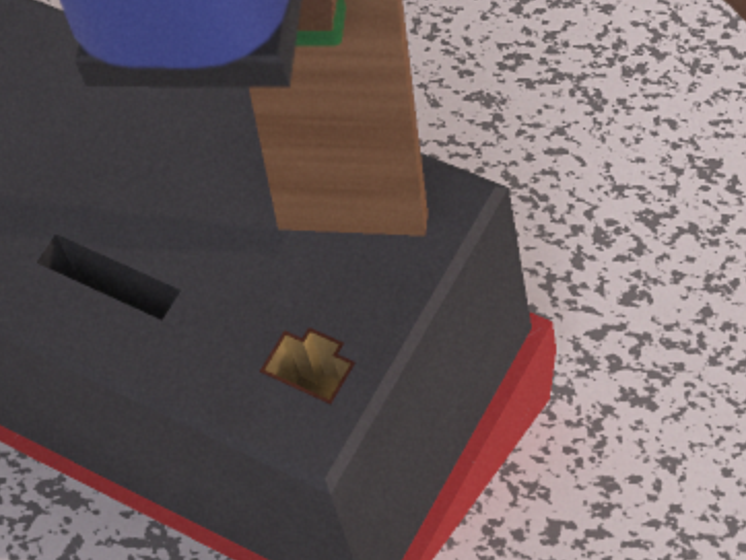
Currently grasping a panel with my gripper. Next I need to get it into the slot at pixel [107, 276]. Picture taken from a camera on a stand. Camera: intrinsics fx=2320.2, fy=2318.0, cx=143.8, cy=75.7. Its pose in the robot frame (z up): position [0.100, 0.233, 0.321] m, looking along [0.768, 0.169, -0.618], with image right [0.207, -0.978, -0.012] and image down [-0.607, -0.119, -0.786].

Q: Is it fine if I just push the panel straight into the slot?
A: No. Tilt the panel's back end 4° left and 3° closer to the camera, pivoting on its tip. Twist it 23° clockwise, as seen from its back end. Move the panel 40.5 mm left and 12.9 mm farther from the camera. Then slide it straight in.
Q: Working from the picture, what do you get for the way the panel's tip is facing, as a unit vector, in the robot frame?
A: [0.26, -0.10, -0.96]
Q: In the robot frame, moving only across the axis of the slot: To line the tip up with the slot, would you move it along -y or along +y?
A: +y
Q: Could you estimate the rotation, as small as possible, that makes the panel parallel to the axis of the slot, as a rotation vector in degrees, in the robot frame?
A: [-2, -4, 0]
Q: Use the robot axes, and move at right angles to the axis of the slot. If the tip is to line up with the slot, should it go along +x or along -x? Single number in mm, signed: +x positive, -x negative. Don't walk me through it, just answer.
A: -5.1
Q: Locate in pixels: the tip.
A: [352, 222]
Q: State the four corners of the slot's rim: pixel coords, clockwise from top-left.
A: [55, 233], [181, 290], [162, 320], [36, 262]
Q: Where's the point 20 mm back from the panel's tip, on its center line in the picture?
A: [340, 149]
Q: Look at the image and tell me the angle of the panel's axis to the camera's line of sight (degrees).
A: 34
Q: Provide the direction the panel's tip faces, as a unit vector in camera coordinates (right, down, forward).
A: [0.16, 0.61, 0.78]
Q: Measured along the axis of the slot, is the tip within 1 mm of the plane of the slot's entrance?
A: no
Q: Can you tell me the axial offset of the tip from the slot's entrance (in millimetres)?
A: 10.5
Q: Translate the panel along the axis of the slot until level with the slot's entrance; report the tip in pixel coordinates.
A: [361, 254]
